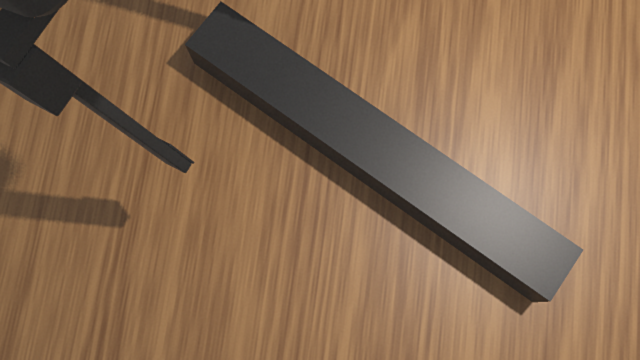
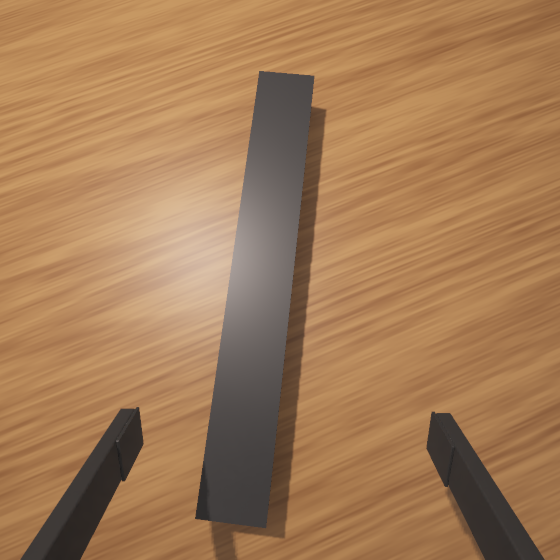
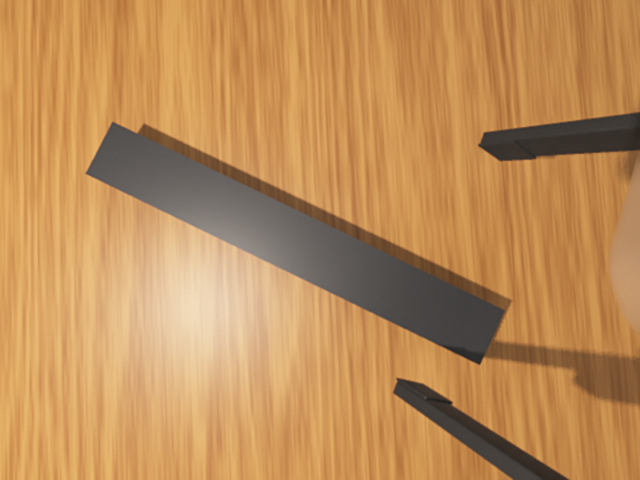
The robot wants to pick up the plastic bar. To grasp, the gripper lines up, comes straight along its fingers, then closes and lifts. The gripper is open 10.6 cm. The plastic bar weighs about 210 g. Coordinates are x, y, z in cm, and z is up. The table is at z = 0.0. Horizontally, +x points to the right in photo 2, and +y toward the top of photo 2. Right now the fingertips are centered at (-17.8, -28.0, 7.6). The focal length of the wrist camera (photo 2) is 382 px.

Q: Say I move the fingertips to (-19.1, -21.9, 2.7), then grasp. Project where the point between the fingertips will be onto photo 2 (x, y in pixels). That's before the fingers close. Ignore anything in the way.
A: (259, 291)

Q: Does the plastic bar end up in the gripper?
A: Yes.
